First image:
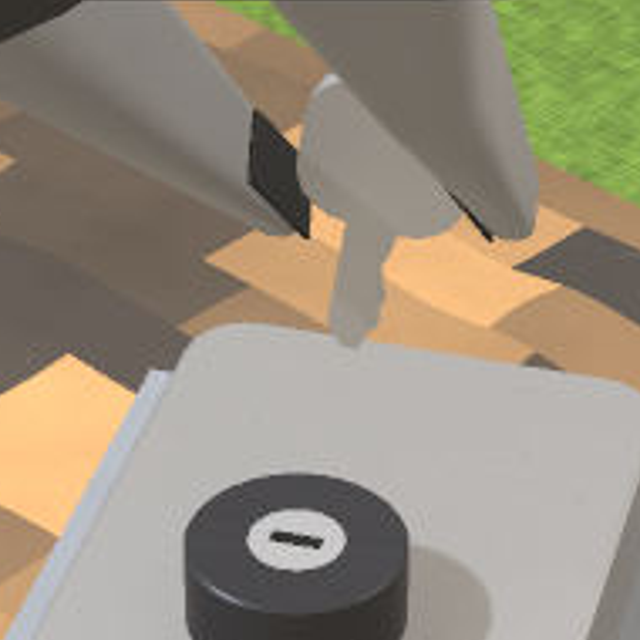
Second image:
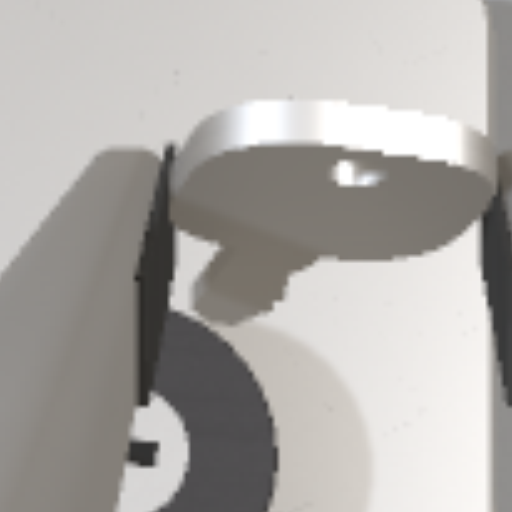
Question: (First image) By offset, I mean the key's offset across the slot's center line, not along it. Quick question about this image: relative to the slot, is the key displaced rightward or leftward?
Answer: It's displaced rightward.
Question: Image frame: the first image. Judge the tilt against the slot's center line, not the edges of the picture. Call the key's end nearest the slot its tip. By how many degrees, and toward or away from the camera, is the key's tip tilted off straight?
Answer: 5 degrees, away from the camera.
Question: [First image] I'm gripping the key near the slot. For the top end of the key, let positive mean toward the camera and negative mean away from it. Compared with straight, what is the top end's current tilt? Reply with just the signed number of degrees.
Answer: 5
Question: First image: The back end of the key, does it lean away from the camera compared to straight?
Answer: No
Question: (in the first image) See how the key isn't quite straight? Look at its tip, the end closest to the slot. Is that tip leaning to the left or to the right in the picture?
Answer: Left
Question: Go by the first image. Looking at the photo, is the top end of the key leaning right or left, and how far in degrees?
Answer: Right, 8°
